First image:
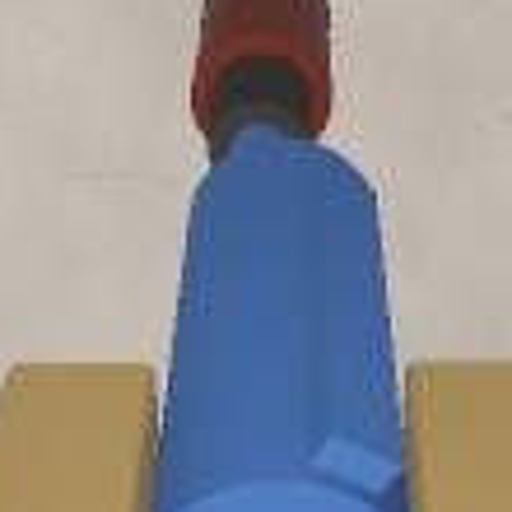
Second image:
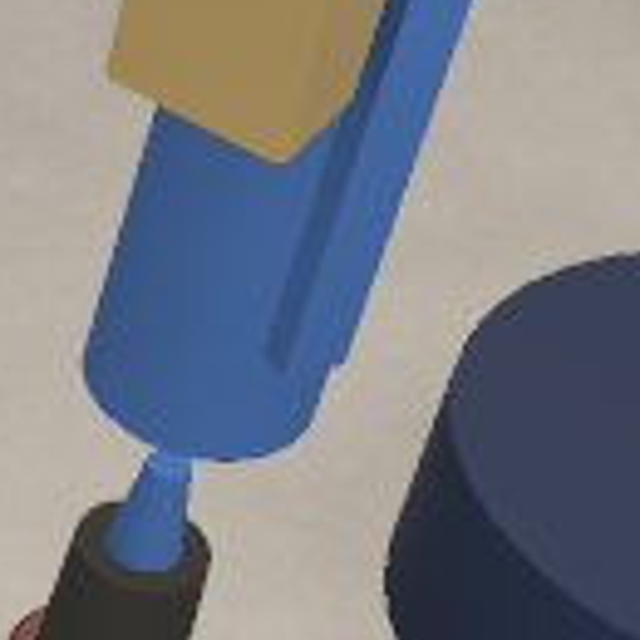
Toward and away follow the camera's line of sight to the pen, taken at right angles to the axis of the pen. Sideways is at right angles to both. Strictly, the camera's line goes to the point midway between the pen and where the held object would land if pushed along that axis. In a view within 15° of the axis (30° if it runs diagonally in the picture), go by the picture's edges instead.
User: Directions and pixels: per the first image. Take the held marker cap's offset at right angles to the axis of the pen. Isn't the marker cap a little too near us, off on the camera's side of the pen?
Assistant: Yes
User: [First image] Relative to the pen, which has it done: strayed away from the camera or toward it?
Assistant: toward
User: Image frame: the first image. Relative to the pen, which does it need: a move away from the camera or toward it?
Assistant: away
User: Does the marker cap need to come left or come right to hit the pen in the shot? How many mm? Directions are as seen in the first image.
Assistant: Left, 2.5 mm
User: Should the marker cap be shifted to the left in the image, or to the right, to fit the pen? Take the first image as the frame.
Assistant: It should be shifted to the left.
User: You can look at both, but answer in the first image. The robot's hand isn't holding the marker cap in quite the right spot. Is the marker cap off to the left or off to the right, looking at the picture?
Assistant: It's off to the right.
